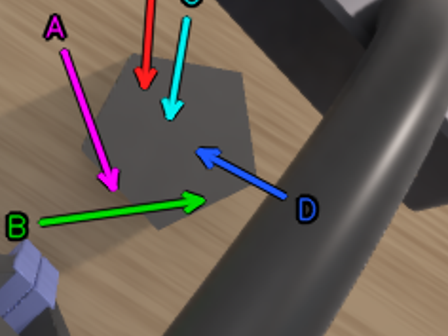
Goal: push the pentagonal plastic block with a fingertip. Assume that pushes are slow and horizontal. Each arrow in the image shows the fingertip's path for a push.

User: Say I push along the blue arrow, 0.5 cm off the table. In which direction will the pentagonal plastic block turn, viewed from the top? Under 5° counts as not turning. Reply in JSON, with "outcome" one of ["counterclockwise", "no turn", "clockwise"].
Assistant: {"outcome": "no turn"}
